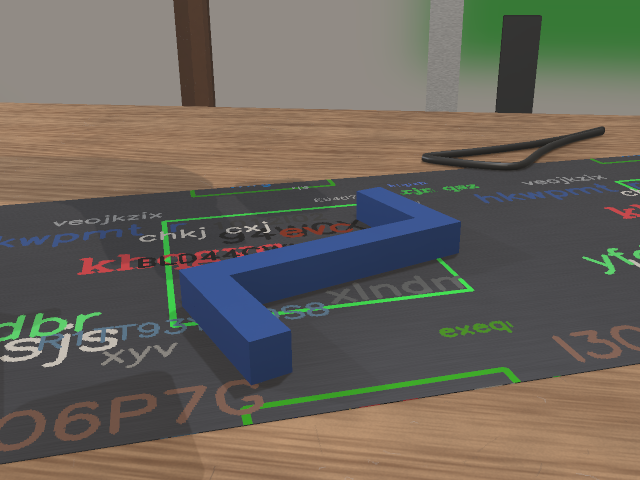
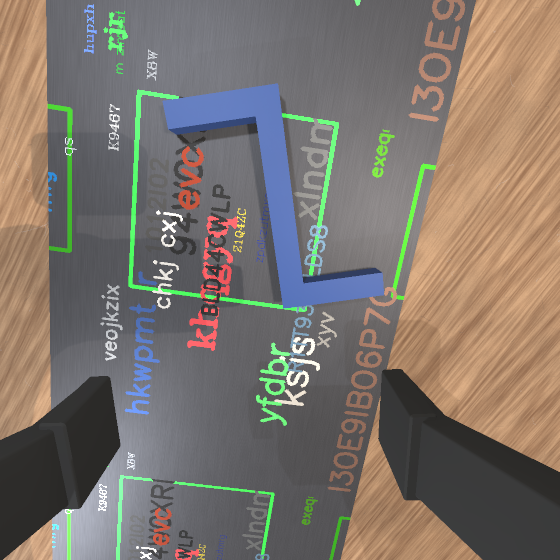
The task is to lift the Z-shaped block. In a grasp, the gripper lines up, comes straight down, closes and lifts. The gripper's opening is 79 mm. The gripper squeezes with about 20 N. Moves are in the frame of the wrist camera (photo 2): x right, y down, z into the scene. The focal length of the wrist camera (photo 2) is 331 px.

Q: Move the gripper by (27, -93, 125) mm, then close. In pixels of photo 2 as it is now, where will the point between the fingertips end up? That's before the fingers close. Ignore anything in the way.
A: (305, 200)

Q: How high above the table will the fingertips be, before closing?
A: 6 mm

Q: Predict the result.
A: It's held firmly, and lifts cleanly.
